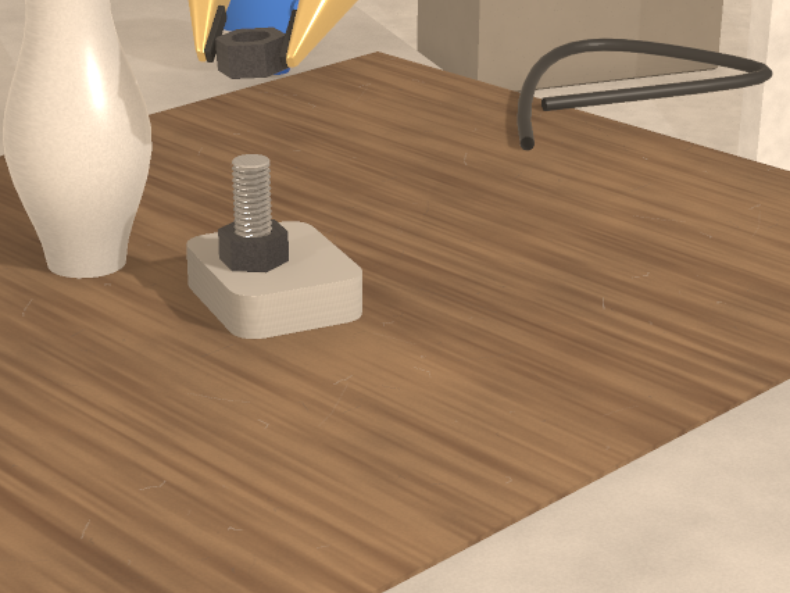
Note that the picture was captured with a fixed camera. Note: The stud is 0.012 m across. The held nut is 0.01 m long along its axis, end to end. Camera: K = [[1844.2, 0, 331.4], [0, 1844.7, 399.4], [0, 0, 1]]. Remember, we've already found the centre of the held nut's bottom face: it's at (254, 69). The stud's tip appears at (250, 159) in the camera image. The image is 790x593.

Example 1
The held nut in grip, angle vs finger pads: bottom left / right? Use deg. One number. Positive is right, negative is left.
4

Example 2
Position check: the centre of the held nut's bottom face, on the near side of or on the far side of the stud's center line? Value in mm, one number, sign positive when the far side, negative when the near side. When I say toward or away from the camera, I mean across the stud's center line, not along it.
4.9

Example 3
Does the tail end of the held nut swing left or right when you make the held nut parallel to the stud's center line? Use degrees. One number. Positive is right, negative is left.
4

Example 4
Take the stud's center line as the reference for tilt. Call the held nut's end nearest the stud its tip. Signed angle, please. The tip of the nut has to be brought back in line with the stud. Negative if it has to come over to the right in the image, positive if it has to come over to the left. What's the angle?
4°

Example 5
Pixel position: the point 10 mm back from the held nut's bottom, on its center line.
(250, 37)

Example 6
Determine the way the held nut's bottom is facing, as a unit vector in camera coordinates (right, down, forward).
[0.08, 0.90, 0.43]

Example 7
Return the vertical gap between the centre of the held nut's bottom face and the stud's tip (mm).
27.0

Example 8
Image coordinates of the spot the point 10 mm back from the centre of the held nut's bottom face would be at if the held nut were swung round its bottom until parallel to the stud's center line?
(253, 37)

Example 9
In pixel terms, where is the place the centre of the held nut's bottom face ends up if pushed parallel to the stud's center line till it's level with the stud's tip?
(256, 154)
